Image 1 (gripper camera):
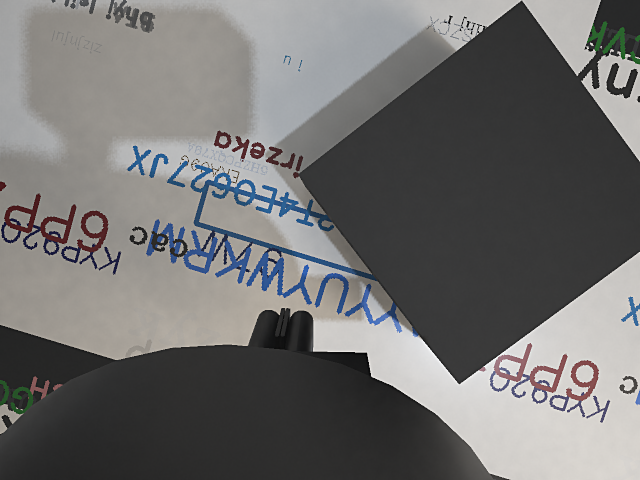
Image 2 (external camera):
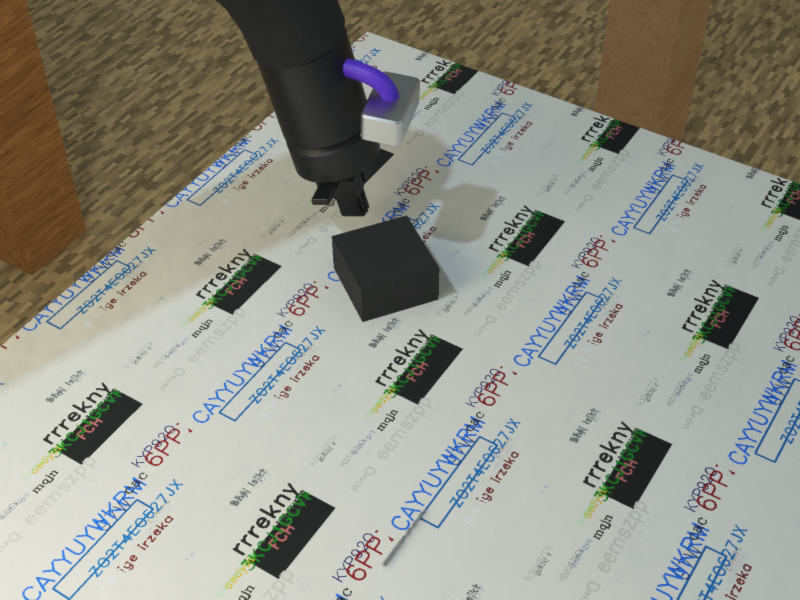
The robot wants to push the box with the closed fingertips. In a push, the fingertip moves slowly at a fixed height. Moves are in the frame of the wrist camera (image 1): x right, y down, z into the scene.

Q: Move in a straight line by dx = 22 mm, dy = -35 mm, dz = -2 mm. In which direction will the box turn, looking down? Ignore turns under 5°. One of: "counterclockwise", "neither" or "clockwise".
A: clockwise

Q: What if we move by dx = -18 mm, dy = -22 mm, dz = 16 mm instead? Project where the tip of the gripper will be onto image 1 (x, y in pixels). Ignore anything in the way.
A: [233, 260]

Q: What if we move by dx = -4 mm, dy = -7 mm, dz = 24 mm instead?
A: [280, 305]

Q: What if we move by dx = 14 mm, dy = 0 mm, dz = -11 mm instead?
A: [340, 356]

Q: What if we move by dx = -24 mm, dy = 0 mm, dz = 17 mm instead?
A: [216, 330]

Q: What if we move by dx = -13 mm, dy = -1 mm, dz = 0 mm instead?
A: [239, 342]

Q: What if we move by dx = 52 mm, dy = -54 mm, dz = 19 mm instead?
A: [454, 159]
